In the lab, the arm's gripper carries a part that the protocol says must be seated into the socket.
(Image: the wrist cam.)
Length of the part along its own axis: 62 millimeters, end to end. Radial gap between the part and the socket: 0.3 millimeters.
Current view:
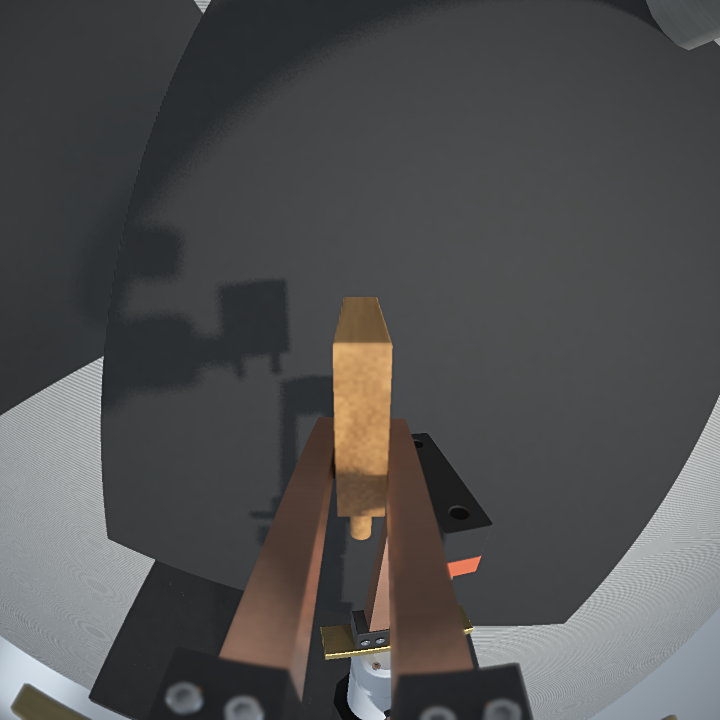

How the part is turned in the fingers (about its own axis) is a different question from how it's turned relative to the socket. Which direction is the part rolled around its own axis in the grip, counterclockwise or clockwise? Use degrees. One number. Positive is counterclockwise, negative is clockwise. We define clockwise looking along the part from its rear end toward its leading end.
2

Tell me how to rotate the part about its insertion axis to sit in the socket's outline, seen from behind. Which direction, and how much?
Counterclockwise, 11 degrees

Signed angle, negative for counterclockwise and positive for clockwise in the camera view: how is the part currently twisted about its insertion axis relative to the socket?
11°

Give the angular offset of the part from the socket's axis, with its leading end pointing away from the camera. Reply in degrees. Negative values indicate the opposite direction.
1

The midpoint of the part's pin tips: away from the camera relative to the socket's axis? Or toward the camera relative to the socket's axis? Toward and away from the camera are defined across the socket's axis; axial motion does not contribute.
Toward

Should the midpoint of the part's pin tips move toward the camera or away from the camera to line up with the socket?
Away

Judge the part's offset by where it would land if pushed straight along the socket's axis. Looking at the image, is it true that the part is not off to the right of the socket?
Yes

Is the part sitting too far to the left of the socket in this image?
Yes
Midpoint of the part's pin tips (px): (360, 487)
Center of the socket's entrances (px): (434, 474)
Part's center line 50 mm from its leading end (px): (361, 353)
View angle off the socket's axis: 56 deg
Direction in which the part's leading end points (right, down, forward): [0.00, 0.95, 0.32]
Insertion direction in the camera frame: [-0.06, 0.95, 0.30]
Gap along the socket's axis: 1 mm
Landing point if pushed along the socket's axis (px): (360, 488)
